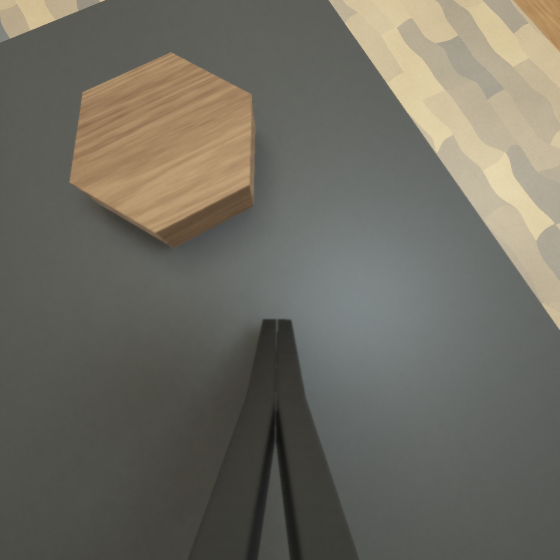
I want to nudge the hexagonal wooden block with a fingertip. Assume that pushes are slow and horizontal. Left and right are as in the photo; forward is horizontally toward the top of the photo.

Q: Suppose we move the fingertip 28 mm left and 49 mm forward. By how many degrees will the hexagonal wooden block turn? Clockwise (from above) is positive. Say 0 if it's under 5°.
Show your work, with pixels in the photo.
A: The push goes from [276, 340] to [193, 190].
In the photo, it goes mostly up.
The center of mass is at [172, 152]. Projected to the push's height, it's at [168, 145].
The push's line passes through the center of mass.
Pushing up, through the center of mass, slides it with almost no turn.
Answer: 0
